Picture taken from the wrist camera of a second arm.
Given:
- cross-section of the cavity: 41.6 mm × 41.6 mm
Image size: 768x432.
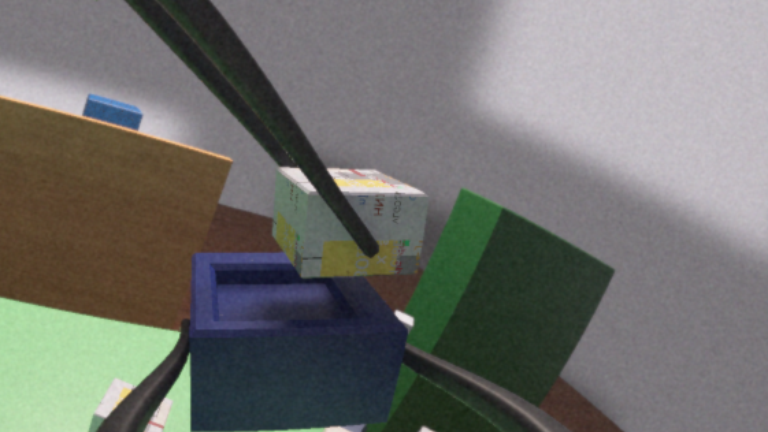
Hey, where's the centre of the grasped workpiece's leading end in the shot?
(340, 254)
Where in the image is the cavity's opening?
(281, 287)
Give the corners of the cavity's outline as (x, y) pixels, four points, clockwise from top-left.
(214, 265), (326, 264), (361, 314), (220, 317)
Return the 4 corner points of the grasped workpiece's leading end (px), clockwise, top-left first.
(274, 237), (367, 236), (413, 274), (302, 278)
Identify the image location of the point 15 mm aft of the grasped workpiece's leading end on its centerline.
(344, 210)
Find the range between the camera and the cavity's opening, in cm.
15.2 cm
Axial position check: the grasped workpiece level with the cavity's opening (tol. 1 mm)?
No
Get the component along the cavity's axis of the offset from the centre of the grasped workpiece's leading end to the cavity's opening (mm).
10
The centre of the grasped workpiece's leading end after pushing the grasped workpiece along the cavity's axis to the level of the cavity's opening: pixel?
(336, 283)
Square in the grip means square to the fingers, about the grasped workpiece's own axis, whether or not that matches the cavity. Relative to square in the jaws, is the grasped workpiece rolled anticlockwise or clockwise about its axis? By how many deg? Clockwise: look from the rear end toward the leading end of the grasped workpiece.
0 degrees
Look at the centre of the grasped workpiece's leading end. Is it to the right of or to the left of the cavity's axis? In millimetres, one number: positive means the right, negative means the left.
18
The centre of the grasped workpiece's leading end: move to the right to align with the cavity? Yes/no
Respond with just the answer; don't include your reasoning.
No
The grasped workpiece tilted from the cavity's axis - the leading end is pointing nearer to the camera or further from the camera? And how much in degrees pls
1 degree further
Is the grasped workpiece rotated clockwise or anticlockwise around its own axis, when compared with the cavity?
Anticlockwise
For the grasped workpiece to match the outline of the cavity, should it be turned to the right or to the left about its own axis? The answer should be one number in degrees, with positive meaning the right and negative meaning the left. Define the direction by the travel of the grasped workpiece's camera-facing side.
-4
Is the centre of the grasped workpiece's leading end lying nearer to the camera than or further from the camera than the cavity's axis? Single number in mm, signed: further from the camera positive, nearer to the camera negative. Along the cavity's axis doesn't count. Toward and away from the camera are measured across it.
8
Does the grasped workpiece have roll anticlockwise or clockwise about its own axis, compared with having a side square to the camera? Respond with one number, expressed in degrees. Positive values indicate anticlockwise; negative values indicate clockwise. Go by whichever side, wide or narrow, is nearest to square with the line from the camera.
23
